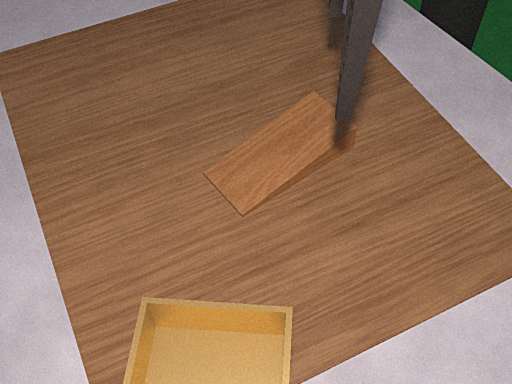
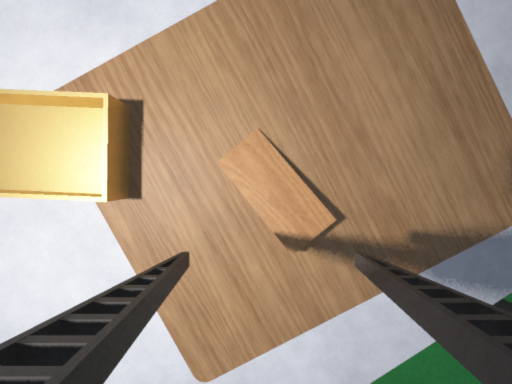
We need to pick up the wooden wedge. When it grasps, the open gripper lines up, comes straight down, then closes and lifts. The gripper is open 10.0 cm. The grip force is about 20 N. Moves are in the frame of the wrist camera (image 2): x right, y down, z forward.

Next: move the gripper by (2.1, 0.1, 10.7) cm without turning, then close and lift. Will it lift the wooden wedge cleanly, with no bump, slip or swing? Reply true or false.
false

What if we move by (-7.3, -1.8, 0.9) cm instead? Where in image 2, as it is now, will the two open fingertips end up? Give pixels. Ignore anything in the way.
(79, 226) and (235, 227)

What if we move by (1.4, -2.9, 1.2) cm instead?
(215, 209) and (369, 210)

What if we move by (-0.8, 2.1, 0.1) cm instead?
(175, 293) and (340, 293)

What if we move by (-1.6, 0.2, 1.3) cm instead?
(170, 256) and (323, 256)

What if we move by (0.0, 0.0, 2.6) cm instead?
(199, 249) and (340, 249)

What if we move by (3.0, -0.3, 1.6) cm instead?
(241, 247) and (391, 247)

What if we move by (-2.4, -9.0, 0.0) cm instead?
(149, 109) and (315, 110)

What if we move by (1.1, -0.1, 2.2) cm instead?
(213, 249) and (358, 249)
